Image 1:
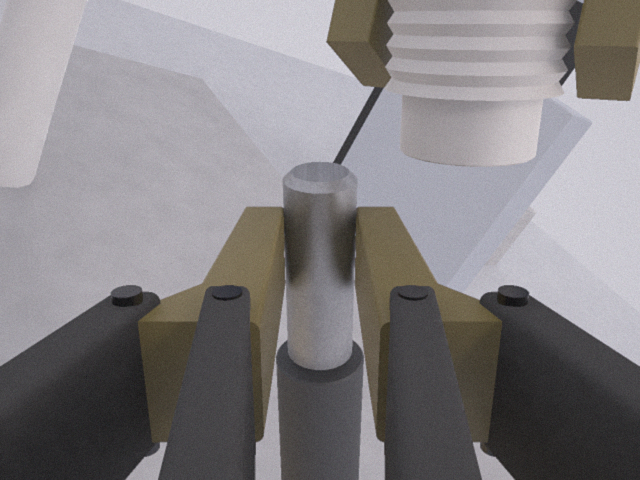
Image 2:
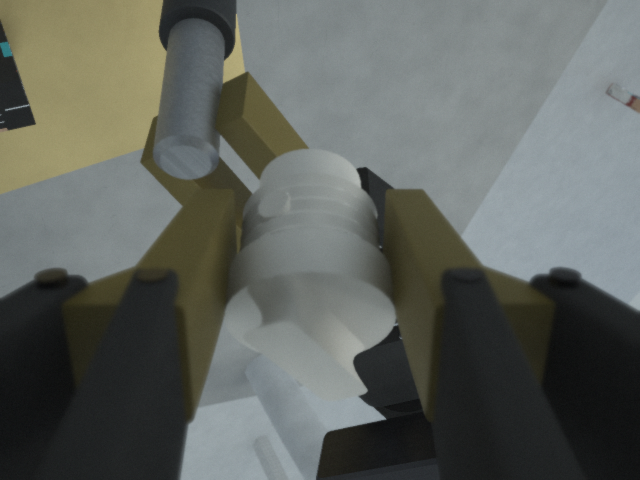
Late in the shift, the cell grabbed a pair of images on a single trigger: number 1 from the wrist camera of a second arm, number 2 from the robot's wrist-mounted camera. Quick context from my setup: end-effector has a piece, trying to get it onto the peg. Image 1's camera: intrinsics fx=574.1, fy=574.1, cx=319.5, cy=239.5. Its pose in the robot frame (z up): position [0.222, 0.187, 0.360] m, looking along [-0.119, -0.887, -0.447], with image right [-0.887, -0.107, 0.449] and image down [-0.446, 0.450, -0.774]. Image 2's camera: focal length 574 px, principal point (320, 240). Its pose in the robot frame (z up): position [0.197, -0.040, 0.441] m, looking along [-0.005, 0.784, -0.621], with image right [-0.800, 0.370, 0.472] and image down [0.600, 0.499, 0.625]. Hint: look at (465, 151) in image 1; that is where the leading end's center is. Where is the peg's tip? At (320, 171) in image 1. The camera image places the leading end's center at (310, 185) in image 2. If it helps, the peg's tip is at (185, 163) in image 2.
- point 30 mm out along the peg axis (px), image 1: (320, 38)
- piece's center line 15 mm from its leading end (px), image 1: (472, 75)
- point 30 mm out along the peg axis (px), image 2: (177, 255)
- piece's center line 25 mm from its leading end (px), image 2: (310, 260)
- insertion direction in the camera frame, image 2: [-0.06, -0.83, 0.56]
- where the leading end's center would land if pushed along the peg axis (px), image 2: (308, 157)
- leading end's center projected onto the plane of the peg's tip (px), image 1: (460, 197)
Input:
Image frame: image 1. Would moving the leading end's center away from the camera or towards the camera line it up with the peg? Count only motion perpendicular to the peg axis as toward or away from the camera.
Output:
away
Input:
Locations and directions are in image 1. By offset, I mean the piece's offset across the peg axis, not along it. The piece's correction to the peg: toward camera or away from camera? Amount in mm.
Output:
Away from camera, 12.0 mm.
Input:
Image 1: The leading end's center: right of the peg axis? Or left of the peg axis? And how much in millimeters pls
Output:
31.5 mm right
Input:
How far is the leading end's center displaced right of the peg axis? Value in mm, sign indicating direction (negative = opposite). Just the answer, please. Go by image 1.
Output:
31.5
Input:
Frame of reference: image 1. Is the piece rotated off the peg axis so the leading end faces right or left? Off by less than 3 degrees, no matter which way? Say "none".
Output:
none
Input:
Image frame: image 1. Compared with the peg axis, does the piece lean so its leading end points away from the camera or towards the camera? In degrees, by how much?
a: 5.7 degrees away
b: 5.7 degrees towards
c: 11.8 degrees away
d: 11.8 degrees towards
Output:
b
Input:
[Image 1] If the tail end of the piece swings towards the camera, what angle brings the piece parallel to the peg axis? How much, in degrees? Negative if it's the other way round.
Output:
5.7
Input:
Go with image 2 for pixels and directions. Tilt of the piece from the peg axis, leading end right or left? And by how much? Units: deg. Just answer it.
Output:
3.3 degrees right
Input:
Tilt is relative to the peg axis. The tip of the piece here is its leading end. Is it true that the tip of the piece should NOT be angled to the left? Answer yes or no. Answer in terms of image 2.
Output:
no
